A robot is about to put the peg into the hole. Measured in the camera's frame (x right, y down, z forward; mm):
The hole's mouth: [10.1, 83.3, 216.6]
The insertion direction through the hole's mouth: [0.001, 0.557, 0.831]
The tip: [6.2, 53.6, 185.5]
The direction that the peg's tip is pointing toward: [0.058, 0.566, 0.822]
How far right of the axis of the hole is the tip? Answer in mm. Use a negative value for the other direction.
-3.9
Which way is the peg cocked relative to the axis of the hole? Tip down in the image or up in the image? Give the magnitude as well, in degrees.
Down, 0.7°
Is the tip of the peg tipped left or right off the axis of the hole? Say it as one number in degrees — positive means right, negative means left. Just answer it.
3.3
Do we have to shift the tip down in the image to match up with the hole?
Yes
